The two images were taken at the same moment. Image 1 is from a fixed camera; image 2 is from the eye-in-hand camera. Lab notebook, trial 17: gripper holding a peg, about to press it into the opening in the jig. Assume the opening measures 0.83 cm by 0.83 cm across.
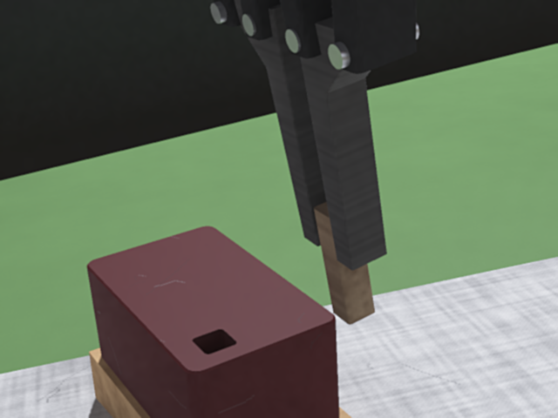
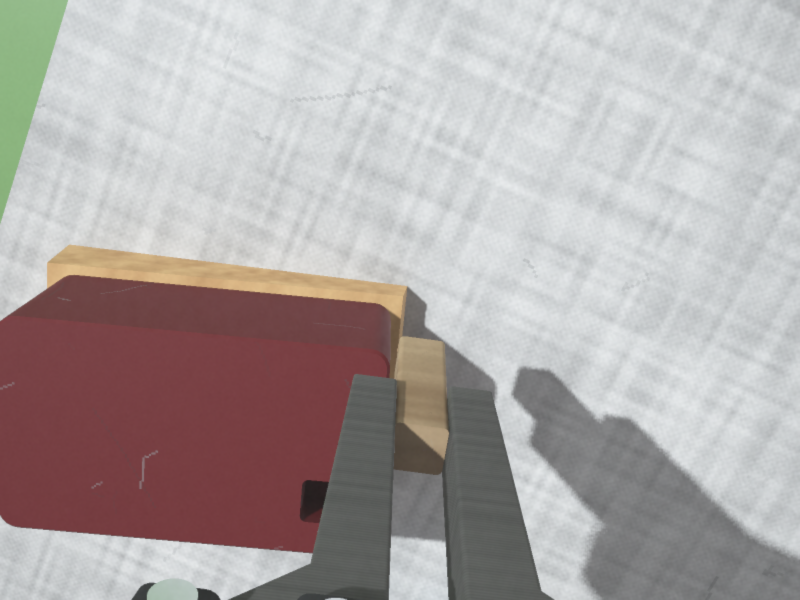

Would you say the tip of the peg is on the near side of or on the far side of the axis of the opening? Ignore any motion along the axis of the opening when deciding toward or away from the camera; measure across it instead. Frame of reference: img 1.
far side
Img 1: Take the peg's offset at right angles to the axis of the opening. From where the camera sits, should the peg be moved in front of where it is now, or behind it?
in front
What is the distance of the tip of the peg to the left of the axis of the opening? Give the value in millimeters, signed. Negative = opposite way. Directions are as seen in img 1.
-32.7
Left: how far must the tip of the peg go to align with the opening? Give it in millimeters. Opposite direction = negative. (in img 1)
+32.7
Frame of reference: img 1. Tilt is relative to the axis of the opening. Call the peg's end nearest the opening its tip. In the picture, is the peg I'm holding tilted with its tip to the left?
No
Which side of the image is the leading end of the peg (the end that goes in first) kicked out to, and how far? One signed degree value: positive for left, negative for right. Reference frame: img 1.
-7°
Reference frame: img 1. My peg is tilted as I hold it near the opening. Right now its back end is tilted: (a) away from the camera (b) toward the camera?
b
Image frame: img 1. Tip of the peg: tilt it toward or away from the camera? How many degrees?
Toward, 3°
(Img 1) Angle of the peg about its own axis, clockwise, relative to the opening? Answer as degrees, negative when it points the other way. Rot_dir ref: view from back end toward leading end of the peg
+2
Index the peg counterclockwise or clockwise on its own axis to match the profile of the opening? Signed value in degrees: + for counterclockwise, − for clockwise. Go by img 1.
+2
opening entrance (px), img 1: (214, 341)
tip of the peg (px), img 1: (353, 311)
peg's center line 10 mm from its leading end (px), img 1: (347, 275)
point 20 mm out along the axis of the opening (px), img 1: (206, 265)
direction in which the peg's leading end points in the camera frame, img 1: [0.18, 0.88, 0.44]
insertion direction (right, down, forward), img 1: [0.06, 0.91, 0.40]
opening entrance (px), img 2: (324, 502)
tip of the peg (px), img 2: (419, 359)
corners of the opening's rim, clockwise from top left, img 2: (302, 479), (349, 483), (345, 525), (299, 521)
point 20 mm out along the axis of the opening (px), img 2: (314, 563)
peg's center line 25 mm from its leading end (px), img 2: (418, 438)
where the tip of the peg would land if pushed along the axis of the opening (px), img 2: (418, 351)
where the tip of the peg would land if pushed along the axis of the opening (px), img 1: (354, 325)
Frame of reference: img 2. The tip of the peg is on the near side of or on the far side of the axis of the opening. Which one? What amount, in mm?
near side, 29.4 mm
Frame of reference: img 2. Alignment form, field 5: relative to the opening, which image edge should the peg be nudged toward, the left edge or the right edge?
Left edge
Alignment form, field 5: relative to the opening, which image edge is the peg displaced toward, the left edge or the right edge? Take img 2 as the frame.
Right edge
